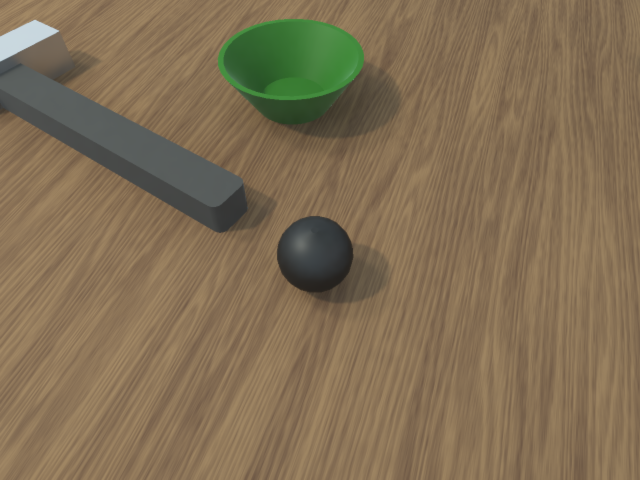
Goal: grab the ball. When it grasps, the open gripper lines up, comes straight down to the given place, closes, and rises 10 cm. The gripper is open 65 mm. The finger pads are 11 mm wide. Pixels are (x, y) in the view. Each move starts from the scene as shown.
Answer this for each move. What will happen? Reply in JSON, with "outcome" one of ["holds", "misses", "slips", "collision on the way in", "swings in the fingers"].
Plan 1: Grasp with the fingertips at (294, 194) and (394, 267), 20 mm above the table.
{"outcome": "slips"}
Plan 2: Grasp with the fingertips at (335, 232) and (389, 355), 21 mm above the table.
{"outcome": "collision on the way in"}
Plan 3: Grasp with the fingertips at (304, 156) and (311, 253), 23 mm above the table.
{"outcome": "collision on the way in"}
